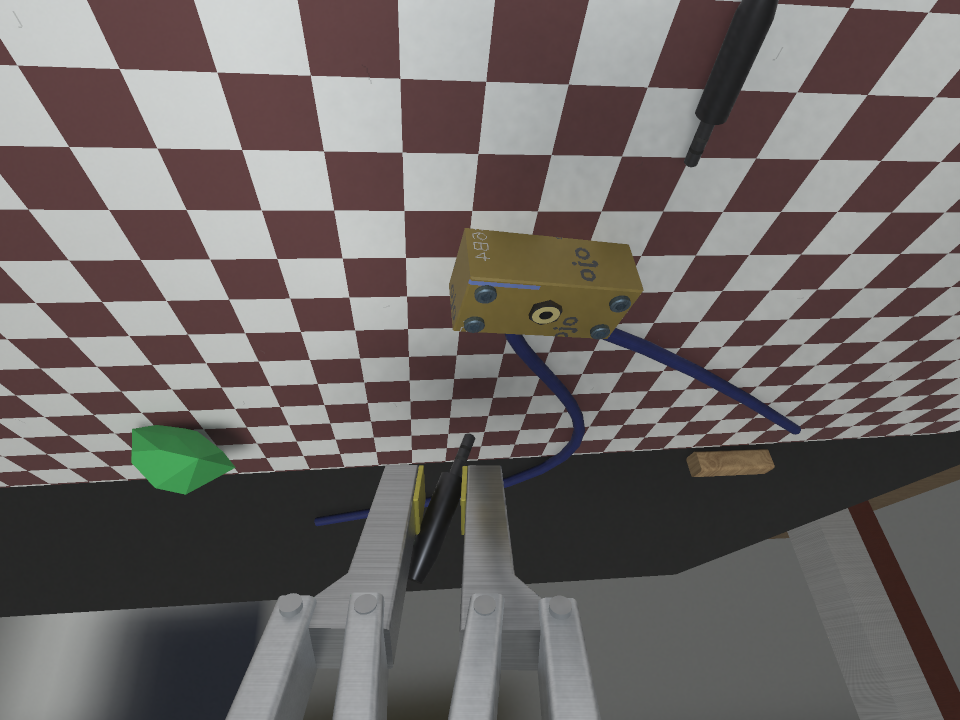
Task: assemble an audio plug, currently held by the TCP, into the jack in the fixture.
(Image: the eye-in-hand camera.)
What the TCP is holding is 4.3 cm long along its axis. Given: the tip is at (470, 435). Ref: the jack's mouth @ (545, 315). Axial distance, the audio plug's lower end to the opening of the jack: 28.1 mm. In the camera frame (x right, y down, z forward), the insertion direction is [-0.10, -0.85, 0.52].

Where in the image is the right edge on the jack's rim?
(552, 314)

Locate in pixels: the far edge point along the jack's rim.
(546, 319)

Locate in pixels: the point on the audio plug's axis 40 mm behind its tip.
(418, 567)

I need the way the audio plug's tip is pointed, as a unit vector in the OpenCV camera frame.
[0.34, -0.81, 0.48]

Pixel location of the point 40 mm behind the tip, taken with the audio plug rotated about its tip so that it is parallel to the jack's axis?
(483, 576)

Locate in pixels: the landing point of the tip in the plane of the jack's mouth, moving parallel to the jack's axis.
(462, 356)

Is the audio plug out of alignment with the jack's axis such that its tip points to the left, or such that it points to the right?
Right

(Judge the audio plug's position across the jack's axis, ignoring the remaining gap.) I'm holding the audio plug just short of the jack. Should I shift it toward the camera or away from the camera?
I should shift it toward the camera.

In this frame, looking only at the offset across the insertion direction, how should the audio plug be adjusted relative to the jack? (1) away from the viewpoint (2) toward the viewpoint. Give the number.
2

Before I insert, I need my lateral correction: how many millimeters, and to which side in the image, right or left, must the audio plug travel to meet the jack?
27.5 mm, right

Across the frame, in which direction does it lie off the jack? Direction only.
left
